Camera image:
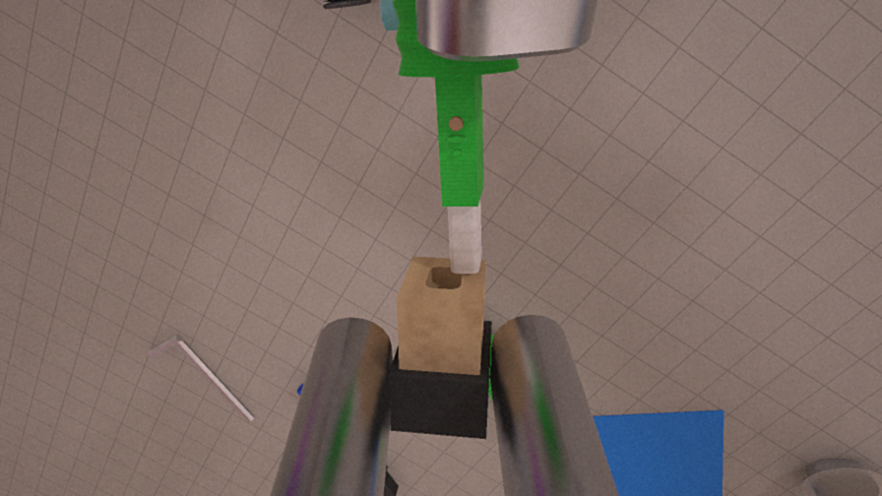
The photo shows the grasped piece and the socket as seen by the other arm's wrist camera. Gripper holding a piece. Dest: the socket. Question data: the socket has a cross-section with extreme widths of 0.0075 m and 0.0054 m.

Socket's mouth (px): (444, 277)
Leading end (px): (466, 264)
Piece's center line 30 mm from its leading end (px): (459, 67)
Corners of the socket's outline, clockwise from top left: (430, 266), (463, 268), (460, 289), (424, 287)
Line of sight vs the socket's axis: 63°
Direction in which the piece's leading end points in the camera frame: [0.05, 0.91, 0.40]
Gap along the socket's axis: 0.9 mm
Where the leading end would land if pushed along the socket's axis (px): (466, 270)
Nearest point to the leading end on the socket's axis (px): (444, 272)
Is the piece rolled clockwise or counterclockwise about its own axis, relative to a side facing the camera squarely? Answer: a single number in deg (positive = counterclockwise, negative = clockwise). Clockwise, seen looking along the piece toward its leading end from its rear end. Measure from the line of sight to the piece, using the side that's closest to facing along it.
-8
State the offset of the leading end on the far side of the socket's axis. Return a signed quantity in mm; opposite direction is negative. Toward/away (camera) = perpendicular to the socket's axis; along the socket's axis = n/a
2.8
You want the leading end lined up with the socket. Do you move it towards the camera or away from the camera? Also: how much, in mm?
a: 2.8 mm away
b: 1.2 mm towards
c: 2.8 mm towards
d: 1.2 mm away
c
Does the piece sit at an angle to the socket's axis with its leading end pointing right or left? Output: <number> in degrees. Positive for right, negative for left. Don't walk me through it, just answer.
3
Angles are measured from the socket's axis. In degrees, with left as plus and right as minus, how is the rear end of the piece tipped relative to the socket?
+3°
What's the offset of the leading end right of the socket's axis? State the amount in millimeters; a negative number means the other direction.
3.4
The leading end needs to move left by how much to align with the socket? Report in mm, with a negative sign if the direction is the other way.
3.4
